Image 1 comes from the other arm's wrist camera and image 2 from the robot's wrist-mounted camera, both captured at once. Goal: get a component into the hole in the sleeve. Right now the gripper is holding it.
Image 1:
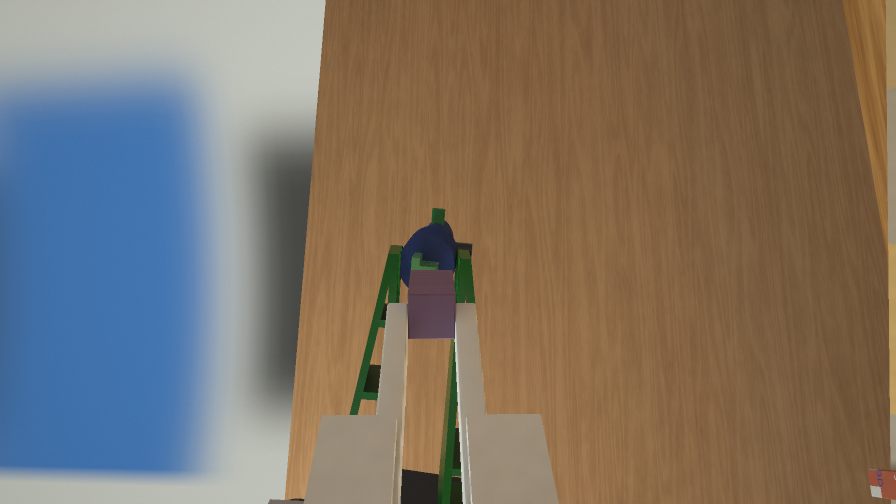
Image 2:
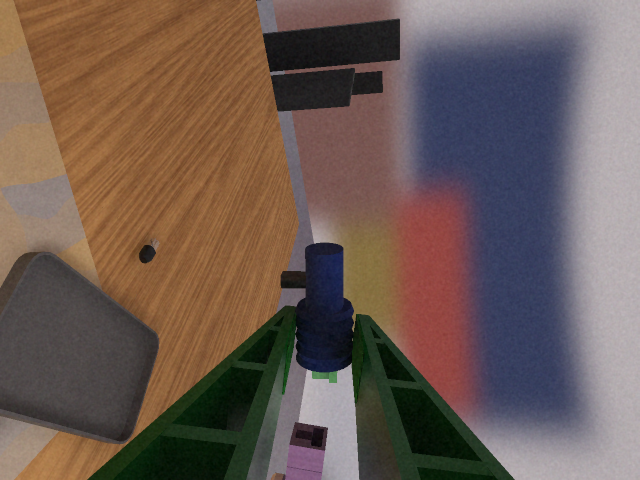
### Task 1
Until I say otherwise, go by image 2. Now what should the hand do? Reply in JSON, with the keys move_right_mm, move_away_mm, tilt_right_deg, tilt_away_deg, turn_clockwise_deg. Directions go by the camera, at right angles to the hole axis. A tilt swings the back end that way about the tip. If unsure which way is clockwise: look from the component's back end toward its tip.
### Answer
{"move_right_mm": -2.8, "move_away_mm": 0.2, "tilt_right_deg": 7, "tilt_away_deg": 0, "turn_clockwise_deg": 4}
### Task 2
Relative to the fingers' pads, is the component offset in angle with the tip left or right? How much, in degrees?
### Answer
right, 7°
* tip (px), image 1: (423,270)
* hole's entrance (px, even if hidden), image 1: (431,290)
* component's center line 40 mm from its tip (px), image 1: (436,246)
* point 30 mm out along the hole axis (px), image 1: (431,266)
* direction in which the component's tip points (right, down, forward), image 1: [-0.10, 0.22, -0.97]
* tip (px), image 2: (324,376)
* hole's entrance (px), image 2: (309,435)
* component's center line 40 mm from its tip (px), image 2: (324,268)
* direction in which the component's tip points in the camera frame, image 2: [0.00, 0.98, 0.19]
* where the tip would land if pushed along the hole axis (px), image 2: (316,437)
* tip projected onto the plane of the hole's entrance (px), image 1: (422,290)
